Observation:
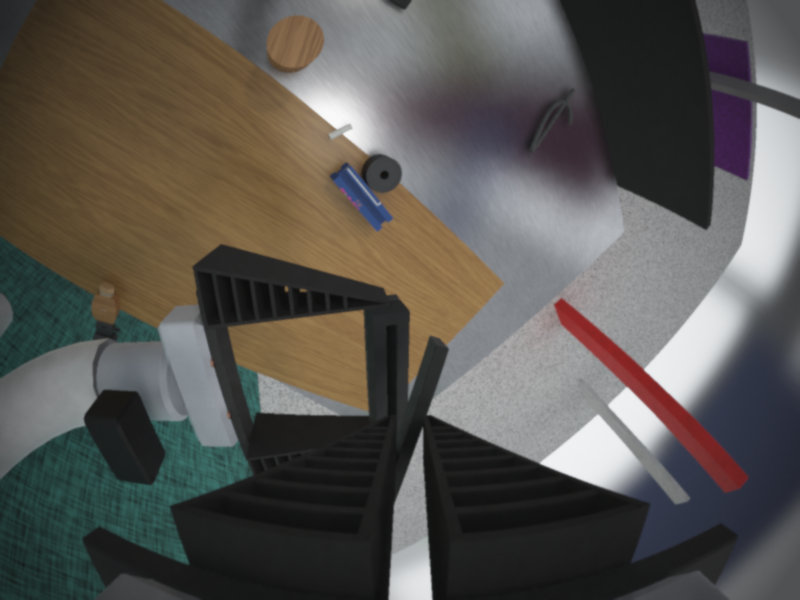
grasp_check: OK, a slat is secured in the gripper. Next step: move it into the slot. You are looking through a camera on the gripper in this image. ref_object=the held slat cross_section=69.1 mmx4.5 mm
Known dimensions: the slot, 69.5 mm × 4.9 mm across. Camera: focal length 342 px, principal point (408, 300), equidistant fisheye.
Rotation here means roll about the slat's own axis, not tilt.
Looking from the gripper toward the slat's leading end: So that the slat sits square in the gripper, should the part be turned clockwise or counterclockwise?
Counterclockwise
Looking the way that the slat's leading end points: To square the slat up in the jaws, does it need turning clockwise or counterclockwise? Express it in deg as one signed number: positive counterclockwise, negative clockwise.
17.7
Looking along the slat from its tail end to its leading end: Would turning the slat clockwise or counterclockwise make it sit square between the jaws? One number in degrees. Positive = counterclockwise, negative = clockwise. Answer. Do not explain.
17.7
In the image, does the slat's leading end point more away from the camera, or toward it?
Away
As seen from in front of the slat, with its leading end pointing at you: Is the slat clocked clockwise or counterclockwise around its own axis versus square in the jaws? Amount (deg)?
Counterclockwise, 17.7°
